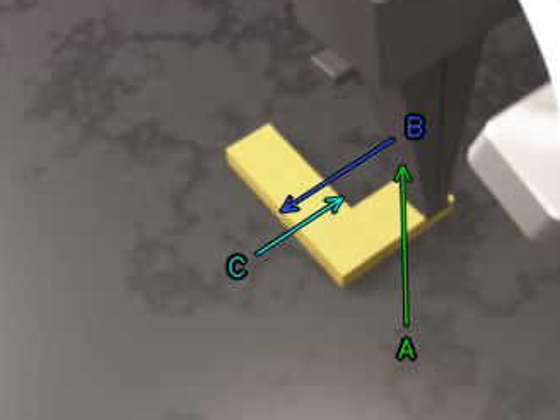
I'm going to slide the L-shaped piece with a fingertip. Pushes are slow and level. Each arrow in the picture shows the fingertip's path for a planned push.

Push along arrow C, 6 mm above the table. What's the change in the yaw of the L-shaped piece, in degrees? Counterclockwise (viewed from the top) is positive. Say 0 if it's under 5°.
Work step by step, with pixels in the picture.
The push goes from (257, 254) to (341, 198).
In the picture, it goes mostly right.
The center of mass is at (334, 204).
The push's line passes through the center of mass.
Pushing right, through the center of mass, slides it with almost no turn.
Answer: 0
